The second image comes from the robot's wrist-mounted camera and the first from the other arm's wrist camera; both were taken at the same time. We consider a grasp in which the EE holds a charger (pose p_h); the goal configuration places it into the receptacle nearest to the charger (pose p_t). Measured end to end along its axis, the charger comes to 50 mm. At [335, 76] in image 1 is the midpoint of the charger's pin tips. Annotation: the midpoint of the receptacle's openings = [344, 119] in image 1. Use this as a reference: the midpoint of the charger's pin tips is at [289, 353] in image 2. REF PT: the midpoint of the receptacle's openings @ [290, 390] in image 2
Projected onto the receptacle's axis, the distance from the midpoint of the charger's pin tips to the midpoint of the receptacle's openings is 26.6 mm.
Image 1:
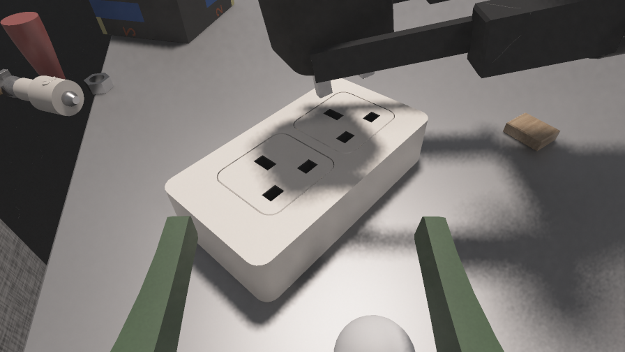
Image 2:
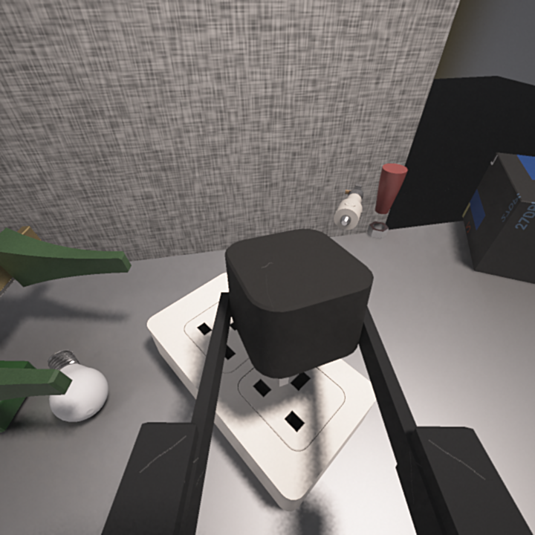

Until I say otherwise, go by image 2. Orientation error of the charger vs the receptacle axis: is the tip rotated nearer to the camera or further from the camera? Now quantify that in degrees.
9° nearer

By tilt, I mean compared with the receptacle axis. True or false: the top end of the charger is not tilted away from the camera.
False

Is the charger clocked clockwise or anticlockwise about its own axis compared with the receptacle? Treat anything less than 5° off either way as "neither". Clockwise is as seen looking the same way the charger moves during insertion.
clockwise

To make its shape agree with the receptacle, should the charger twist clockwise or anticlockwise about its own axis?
anticlockwise

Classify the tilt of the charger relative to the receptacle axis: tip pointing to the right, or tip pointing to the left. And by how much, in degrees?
2° right

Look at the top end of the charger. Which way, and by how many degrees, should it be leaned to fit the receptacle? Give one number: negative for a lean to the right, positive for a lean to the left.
-2°

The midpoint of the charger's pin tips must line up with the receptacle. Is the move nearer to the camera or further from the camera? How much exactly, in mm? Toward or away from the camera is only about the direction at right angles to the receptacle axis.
4.7 mm nearer

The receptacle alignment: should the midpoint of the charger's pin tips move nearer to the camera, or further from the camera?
nearer

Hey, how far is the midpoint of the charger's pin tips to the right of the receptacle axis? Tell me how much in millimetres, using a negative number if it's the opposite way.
-2.6

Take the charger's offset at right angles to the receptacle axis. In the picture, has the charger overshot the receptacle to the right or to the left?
It has overshot to the left.
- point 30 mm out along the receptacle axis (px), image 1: [346, 67]
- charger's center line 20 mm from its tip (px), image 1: [329, 36]
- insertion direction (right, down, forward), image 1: [0.04, 0.71, 0.71]
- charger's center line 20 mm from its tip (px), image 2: [291, 321]
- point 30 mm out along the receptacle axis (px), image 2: [294, 359]
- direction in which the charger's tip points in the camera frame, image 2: [0.02, 0.83, 0.56]
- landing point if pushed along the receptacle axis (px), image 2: [286, 380]
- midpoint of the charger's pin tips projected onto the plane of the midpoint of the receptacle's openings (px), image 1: [335, 122]
